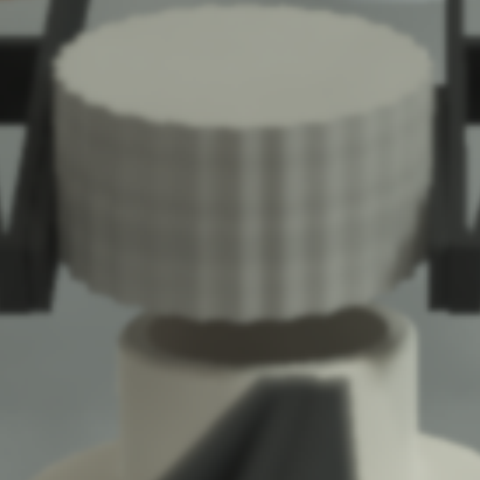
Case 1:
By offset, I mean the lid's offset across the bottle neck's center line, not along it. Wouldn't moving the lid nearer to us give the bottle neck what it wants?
No

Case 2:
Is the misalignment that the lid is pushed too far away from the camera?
No

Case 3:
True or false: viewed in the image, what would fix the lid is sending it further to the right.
True

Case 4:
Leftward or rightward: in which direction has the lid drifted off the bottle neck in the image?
Leftward

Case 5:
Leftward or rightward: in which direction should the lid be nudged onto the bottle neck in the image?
Rightward

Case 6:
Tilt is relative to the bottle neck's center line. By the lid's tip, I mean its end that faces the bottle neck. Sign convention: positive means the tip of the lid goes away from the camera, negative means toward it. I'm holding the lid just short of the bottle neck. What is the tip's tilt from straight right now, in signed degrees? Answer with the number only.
7
